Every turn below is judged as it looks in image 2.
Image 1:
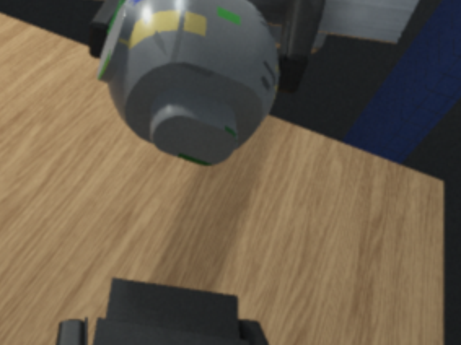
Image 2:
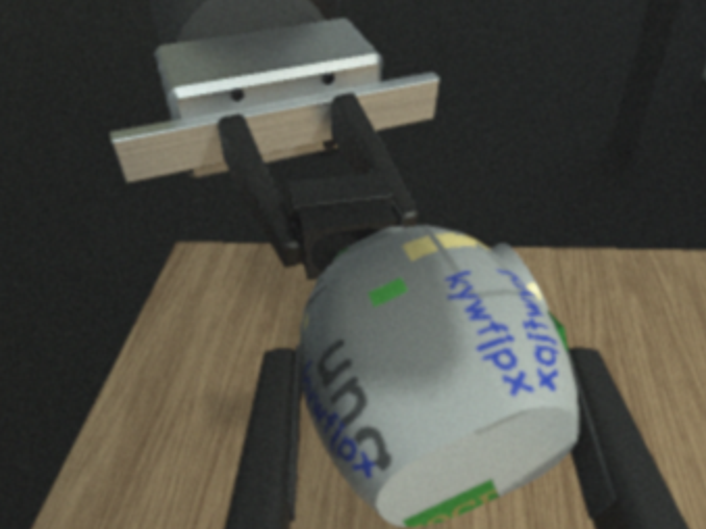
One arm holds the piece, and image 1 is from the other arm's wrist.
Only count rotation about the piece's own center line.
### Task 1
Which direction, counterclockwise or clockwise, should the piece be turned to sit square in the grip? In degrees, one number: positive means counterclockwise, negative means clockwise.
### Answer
-21.8

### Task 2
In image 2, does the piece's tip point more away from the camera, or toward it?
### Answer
away
